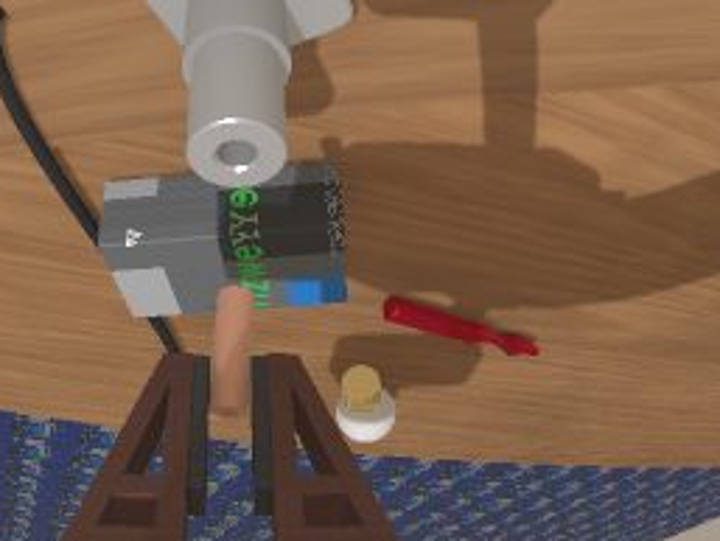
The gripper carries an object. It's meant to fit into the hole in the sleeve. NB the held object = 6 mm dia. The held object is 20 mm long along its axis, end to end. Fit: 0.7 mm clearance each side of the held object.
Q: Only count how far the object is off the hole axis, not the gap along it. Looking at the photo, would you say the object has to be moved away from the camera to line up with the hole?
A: Yes

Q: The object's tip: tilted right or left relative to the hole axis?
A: Right

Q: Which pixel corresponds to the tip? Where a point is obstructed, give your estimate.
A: (236, 294)

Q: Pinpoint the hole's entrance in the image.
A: (236, 156)

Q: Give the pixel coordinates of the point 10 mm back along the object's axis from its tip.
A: (232, 352)

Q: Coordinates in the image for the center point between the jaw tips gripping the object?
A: (230, 369)

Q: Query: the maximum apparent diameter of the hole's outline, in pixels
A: 40 px

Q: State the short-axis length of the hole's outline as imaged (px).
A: 27 px

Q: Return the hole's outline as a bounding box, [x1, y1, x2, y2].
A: [216, 142, 256, 169]

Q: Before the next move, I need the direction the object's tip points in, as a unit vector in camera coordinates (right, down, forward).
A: [0.07, -0.88, 0.48]

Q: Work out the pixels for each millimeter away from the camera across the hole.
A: 3.6

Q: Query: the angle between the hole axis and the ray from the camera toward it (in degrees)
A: 47.8 deg

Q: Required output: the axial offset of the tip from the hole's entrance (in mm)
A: 31.1 mm

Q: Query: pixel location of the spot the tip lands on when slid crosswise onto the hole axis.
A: (237, 299)

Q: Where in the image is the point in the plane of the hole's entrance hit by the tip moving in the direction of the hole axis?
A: (236, 151)

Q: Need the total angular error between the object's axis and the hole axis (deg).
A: 7.9 deg
